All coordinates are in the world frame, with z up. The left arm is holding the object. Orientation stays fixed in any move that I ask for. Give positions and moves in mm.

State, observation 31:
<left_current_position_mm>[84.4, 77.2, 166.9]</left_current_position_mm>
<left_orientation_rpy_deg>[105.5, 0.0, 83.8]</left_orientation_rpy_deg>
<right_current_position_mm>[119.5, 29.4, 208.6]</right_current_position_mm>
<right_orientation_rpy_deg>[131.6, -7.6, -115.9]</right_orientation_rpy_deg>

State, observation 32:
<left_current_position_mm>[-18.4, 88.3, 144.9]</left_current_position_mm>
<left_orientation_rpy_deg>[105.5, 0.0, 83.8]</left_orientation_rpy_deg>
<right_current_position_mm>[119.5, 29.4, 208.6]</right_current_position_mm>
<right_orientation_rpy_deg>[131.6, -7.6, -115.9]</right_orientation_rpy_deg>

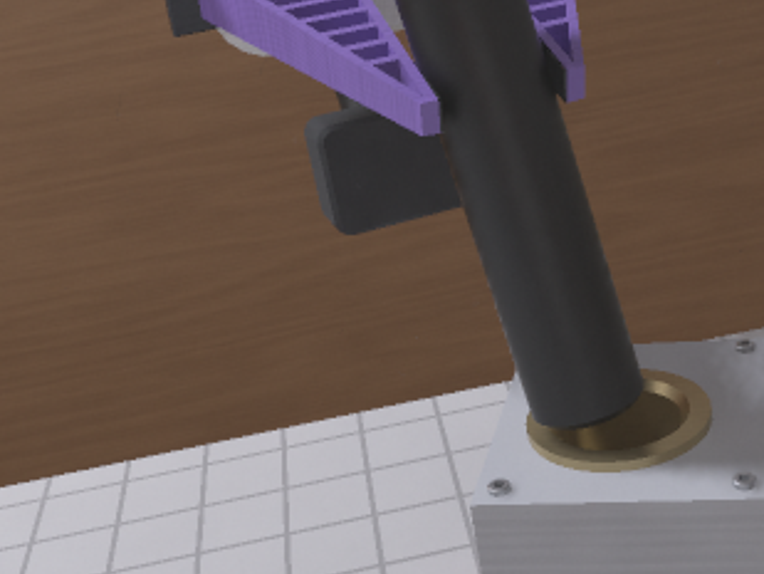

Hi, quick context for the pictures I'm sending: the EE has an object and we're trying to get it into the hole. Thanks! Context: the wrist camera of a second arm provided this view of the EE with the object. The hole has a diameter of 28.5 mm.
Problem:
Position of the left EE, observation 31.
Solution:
[84.4, 77.2, 166.9]

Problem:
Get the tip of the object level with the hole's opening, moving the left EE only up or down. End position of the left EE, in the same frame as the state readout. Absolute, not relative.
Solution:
[-18.4, 88.3, 140.5]
